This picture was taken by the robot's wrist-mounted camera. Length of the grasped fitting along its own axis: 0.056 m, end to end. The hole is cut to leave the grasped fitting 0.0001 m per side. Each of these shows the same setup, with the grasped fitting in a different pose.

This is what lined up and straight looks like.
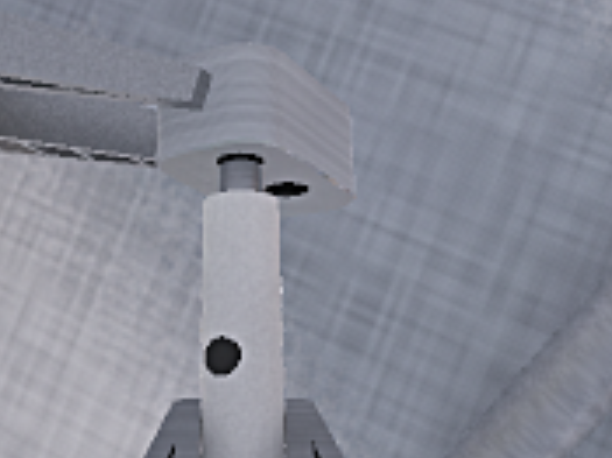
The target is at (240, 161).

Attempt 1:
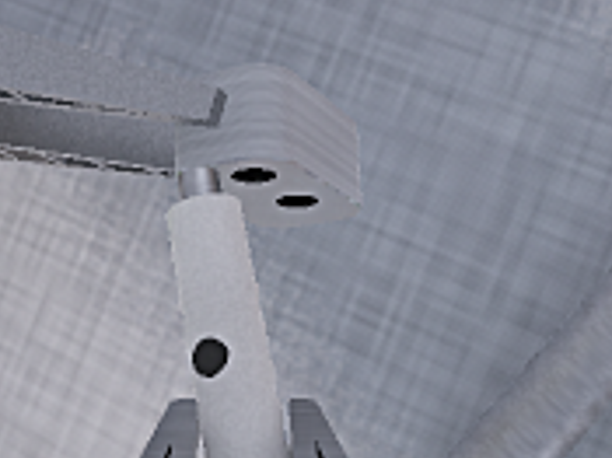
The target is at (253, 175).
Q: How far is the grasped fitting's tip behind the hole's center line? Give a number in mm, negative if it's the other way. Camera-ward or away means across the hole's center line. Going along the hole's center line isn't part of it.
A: -6.9
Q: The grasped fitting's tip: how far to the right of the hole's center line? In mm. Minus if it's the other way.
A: -8.8
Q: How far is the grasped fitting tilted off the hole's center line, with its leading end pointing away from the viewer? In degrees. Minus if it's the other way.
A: 4
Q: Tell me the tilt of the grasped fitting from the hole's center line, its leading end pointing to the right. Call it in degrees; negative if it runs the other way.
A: -10
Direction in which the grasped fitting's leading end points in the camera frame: [-0.16, -0.86, 0.49]

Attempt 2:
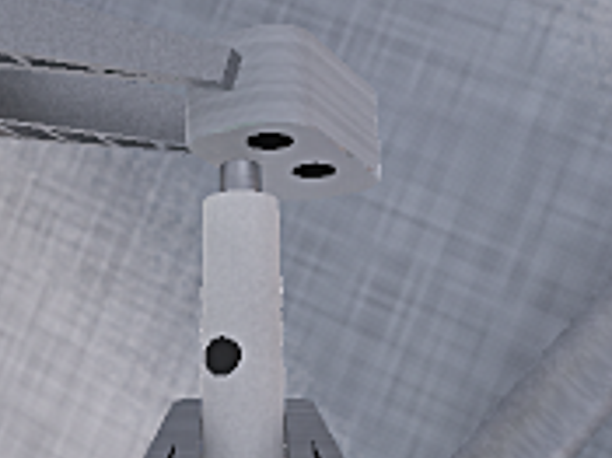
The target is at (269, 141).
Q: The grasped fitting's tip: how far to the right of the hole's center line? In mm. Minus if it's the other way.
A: -4.5
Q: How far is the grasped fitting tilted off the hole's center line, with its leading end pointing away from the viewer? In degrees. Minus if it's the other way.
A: 0
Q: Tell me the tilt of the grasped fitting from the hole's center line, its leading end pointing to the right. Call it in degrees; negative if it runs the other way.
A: 0
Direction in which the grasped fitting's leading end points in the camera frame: [0.00, -0.90, 0.43]
